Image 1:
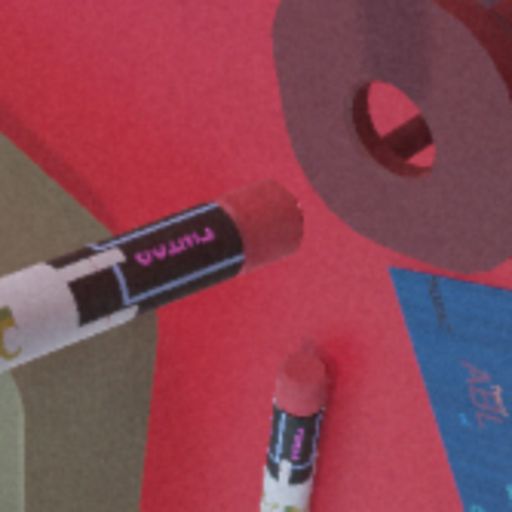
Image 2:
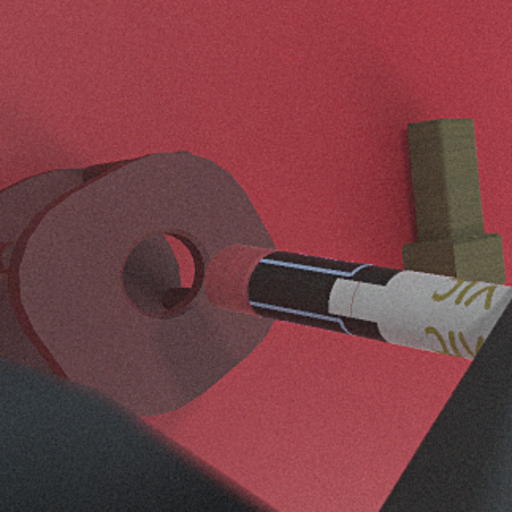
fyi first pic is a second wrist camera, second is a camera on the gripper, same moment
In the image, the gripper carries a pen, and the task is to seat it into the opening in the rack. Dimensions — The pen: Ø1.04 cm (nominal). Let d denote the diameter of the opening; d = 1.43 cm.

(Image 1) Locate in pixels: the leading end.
[281, 215]
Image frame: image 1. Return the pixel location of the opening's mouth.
[387, 133]
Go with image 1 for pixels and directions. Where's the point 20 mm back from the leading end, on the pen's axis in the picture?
[156, 264]
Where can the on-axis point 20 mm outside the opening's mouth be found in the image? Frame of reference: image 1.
[275, 204]
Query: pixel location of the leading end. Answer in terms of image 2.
[229, 275]
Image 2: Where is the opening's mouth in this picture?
[168, 273]
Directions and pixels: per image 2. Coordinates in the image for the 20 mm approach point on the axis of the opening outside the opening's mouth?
[237, 271]
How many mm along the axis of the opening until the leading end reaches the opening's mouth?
21 mm
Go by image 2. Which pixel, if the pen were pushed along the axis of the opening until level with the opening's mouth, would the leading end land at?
[156, 277]
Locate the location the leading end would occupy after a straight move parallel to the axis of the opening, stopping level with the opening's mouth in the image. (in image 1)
[400, 140]
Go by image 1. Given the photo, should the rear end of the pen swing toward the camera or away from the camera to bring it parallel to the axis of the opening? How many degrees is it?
away, 6°
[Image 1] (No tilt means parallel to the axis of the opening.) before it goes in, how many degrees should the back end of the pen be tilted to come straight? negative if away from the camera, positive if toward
-6°
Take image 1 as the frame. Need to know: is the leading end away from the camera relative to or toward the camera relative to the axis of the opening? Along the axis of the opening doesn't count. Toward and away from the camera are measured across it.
toward
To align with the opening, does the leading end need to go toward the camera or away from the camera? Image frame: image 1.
away
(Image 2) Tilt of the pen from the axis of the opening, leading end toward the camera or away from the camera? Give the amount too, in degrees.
toward, 7°
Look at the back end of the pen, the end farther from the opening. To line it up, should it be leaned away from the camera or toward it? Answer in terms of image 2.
Toward it
